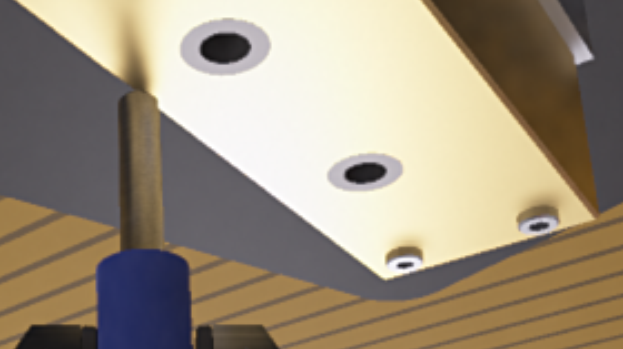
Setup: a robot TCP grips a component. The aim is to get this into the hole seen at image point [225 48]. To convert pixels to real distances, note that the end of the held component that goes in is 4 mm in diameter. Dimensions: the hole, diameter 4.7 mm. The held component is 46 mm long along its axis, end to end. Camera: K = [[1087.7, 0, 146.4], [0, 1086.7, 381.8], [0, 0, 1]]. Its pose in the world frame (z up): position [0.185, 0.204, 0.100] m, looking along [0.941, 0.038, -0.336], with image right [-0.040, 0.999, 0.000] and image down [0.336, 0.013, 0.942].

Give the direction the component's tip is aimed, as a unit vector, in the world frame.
[-0.01, -0.03, -1.00]

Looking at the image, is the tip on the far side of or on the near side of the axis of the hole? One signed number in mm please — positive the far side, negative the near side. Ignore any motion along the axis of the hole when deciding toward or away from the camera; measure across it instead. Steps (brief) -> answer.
Tip at (138, 98), hole at (225, 48)
Gap along the axis ≈ 0.2 mm
Pushed straight in, it lands at (138, 96)
Its miss has a component of 46.7 px to the far side
Scale that way ≈ 6.52 px/mm
Offset = 46.7 / 6.52 = 7.2 mm
Answer: 7.2

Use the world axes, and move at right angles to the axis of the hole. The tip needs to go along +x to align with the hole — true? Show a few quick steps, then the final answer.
Move right ≈ 8.1 mm, along [-0.08, 1.00, 0.00]
Move to the far side ≈ -7.2 mm, along [1.00, 0.08, 0.00]
x: 8.1 × -0.08 + -7.2 × 1.0 = -7.8 mm
Answer: No

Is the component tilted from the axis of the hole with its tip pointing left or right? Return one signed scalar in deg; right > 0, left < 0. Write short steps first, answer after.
Tip at (138, 98)
20 mm back along its center line: (143, 289)
If it were straight, that would be at (137, 289)
The difference has a component of 5.5 px right
At about 11.16 px/mm, that's 5.5 / 11.16 = 0.5 mm
Its rear end leans asin(0.5 / 20) = 1° that way, so its tip points left
Answer: -1

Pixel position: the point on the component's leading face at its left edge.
(123, 98)

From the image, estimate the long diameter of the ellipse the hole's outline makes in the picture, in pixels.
52 px

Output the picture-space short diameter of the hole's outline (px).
32 px

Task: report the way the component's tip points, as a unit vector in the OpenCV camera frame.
[-0.03, -0.94, 0.33]

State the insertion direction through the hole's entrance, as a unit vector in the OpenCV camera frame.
[0.00, -0.94, 0.34]

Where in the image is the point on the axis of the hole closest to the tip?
(225, 49)
